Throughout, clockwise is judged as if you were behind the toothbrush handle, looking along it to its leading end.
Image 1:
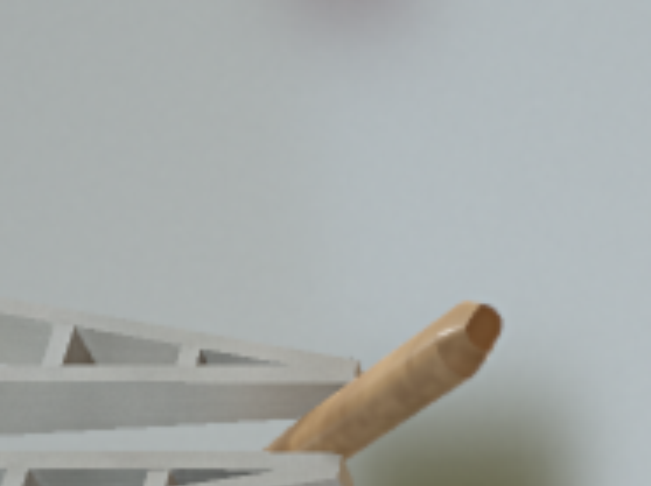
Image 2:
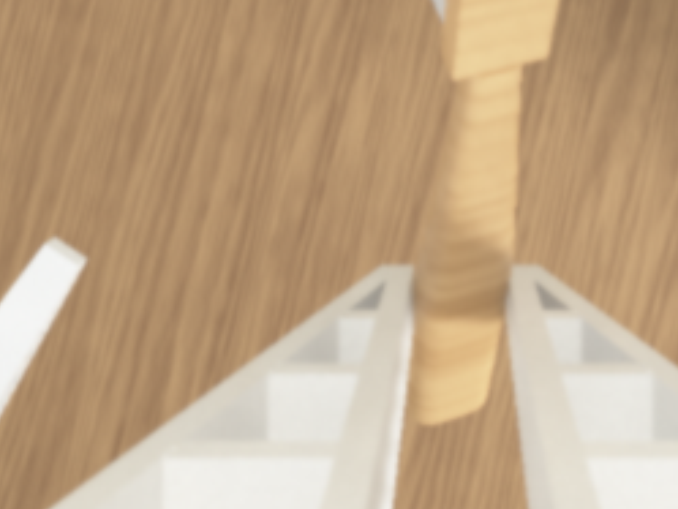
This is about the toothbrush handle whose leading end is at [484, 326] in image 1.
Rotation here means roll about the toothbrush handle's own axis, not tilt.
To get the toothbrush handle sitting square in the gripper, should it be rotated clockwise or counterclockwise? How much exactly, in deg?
Clockwise, 20°
